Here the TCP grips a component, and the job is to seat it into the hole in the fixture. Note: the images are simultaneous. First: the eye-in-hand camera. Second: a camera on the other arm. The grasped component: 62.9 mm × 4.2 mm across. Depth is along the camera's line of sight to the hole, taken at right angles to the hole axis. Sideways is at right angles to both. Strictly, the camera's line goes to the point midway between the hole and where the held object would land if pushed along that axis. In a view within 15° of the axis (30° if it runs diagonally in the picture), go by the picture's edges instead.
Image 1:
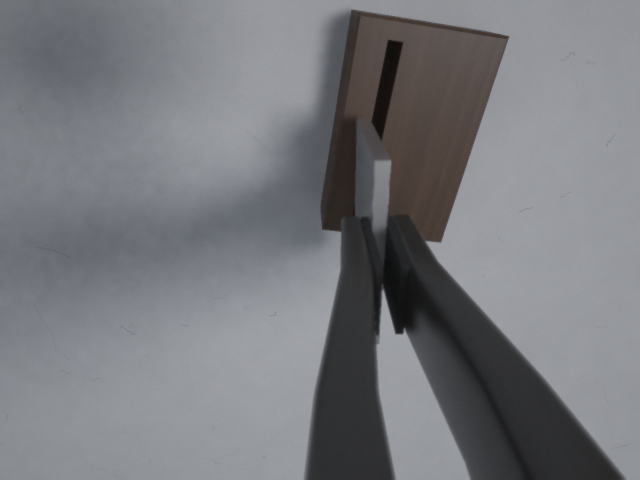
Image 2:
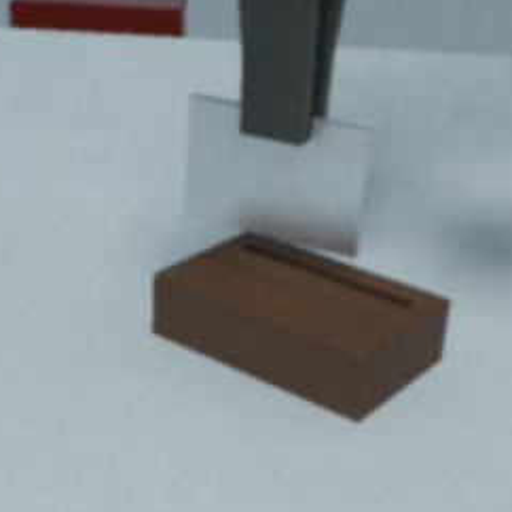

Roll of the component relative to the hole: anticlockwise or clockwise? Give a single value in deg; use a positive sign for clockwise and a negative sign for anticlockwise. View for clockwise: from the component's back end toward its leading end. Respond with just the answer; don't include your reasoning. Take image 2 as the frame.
-9
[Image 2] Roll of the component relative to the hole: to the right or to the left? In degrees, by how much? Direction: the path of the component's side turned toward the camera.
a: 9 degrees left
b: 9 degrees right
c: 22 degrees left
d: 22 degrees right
b
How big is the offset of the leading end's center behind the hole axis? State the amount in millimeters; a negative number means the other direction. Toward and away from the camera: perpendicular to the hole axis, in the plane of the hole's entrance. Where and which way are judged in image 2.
14
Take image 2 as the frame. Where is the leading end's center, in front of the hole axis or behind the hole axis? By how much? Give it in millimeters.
14 mm behind
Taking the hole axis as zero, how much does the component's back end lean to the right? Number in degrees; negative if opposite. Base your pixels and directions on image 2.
0
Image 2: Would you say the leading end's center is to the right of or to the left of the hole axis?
left
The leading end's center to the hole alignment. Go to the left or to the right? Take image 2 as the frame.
right
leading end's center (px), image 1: [360, 202]
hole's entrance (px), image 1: [375, 137]
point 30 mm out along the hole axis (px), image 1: [390, 167]
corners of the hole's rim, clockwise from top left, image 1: [387, 39], [403, 42], [365, 216], [352, 215]
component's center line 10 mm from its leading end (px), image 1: [363, 215]
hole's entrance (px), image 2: [324, 274]
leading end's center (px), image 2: [269, 234]
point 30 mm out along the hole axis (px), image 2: [333, 185]
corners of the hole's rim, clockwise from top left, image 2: [240, 247], [249, 243], [416, 302], [407, 308]
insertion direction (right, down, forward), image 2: [-0.04, 0.90, 0.44]
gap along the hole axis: 6 mm
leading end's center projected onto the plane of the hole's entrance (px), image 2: [268, 251]
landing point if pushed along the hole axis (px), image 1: [358, 195]
